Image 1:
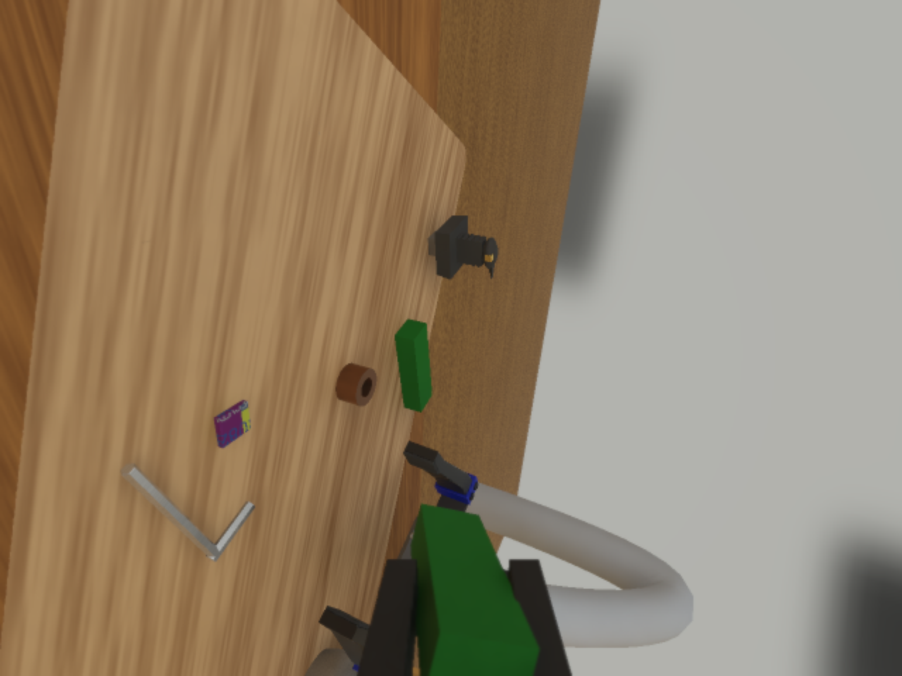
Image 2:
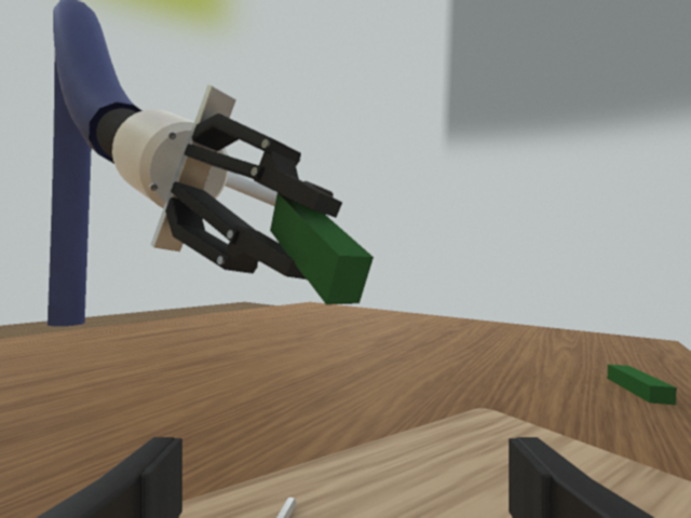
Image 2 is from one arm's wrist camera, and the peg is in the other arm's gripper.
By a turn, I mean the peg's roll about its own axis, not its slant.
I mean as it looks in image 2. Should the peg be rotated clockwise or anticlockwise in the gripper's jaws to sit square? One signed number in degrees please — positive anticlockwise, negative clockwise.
-14
